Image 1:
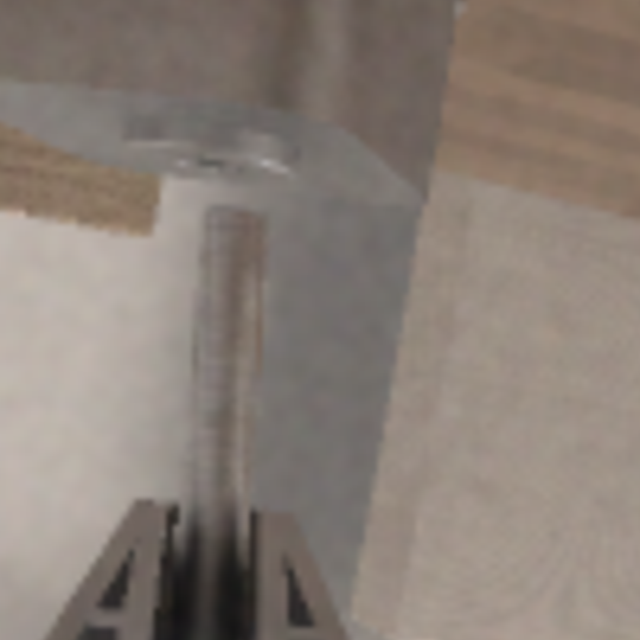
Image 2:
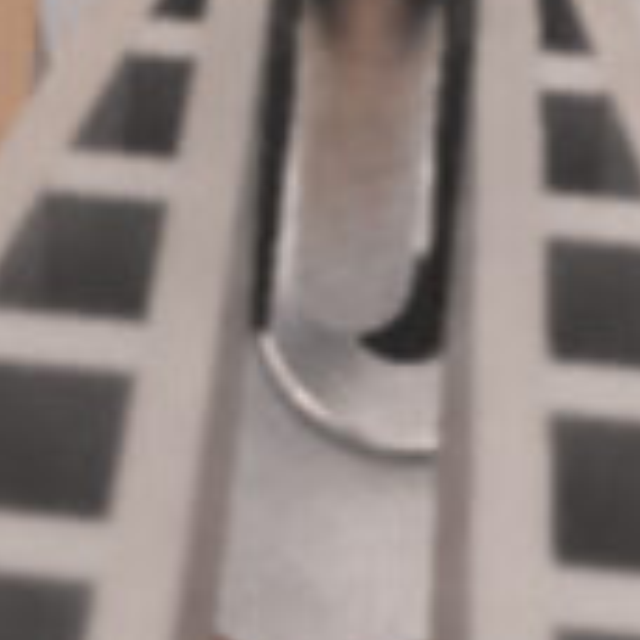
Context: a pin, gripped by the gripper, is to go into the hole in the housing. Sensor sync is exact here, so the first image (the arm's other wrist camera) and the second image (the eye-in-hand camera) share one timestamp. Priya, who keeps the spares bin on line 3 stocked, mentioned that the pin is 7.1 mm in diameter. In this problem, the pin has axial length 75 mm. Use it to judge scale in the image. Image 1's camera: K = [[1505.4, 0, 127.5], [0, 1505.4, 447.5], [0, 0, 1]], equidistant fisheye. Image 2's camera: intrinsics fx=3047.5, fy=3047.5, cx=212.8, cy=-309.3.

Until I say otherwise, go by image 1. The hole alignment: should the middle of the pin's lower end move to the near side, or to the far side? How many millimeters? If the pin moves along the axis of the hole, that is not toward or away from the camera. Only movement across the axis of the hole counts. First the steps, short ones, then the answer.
Image 1: tip at (237, 212), hole at (208, 164)
Image 2: tip at (350, 280), hole at (404, 304)
Let g be the gap along the axis, d the offset away from image 1's camera, and s the offset to the right in image 1
s ≈ 3.8 mm
In image 1 it looks 4.2 mm out along the axis: 0.99 g + 0.14 d = 4.2
In image 2 it looks 0.3 mm out along the axis: 0.45 g + 0.87 d - 0.19 s = 0.3
Solving: g = 4.4 mm, d = -1.1 mm
So: far side, 1.1 mm
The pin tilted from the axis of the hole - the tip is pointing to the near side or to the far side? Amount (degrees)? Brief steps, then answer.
If it were straight, the pin would be seen about 84° from end-on
It's seen about 82° from end-on
Its tail end leans 84 - 82 = 2° to the near side, so its tip points to the far side
So: far side, 2°
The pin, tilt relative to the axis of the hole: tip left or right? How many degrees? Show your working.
Tip at (237, 212)
30 mm back along its center line: (214, 509)
If it were straight, that would be at (186, 504)
The difference has a component of 28.3 px right
At about 9.91 px/mm, that's 28.3 / 9.91 = 2.9 mm
Its tail end leans asin(2.9 / 30) = 6° that way, so its tip points left
So: left, 6°
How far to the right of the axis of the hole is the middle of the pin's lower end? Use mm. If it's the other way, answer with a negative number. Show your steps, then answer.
Tip at (237, 212), hole at (208, 164)
Gap along the axis ≈ 4.4 mm
Pushed straight in, it lands at (245, 169)
Its miss has a component of 37.1 px right
Scale that way ≈ 9.86 px/mm
Offset = 37.1 / 9.86 = 3.8 mm
So: 3.8
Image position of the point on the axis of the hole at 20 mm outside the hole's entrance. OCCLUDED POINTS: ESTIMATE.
(174, 357)
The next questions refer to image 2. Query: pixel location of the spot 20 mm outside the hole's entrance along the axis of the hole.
(456, 150)
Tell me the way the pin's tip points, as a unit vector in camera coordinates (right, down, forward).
[0.00, 0.59, 0.81]
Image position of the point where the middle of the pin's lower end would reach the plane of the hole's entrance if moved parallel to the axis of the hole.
(341, 312)
